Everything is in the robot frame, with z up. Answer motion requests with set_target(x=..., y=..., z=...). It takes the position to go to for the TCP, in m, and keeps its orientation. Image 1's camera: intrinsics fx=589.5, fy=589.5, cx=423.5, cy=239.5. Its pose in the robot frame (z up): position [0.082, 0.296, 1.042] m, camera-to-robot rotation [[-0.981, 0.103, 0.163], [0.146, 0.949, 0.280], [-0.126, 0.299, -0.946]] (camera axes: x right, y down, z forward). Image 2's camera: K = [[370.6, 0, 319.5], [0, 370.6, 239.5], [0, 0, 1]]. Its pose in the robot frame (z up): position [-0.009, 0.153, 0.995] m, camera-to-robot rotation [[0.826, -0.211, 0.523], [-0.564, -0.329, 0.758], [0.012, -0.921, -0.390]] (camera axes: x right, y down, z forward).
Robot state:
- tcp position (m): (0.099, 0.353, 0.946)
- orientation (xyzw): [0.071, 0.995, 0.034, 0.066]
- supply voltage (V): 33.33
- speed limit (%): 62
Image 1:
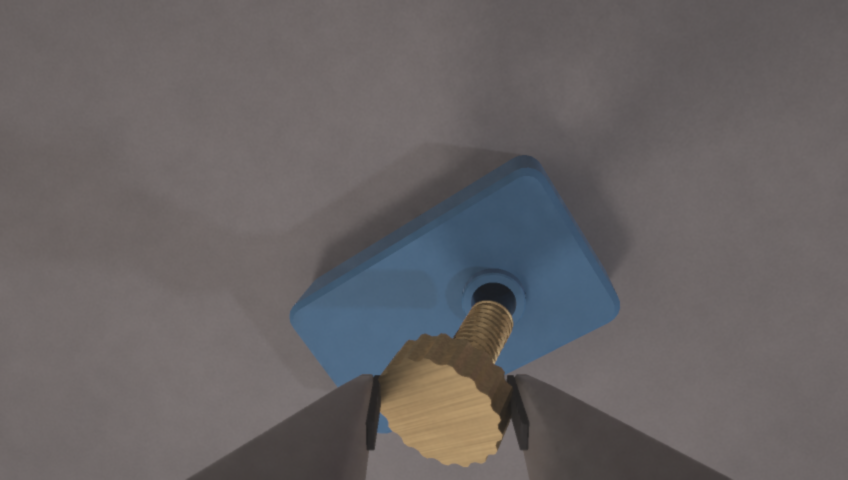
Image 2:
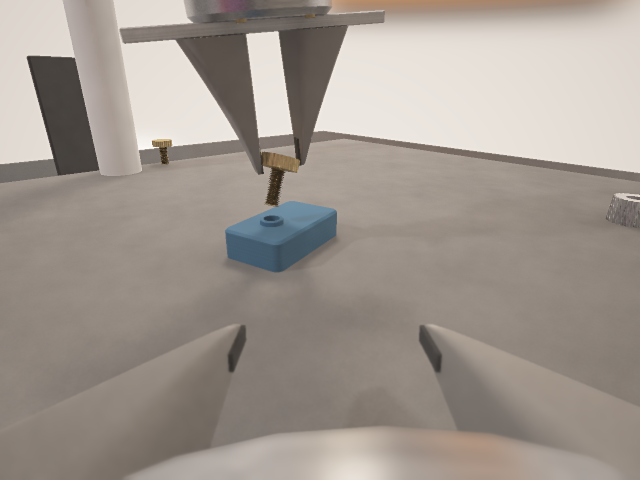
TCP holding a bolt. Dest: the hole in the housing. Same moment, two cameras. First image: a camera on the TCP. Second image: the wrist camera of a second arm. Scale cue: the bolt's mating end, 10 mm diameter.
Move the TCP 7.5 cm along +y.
set_target(x=0.099, y=0.428, z=0.946)
